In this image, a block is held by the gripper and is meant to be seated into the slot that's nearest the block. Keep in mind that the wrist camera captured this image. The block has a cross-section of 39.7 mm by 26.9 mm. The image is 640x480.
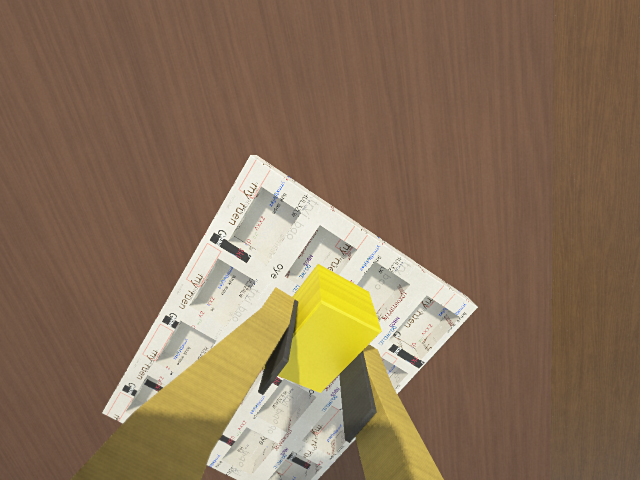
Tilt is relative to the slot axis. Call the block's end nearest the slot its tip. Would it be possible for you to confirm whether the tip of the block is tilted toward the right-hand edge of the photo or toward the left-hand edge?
It is tilted toward the left-hand edge.
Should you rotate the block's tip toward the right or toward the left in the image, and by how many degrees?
Toward the right, 5°
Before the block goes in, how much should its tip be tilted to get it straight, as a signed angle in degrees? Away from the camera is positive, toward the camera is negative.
+11°
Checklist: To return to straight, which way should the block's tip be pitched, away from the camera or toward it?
The tip should be pitched 11° away from the camera.
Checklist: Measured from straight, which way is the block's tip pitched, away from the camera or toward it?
The tip is pitched 11° toward the camera.
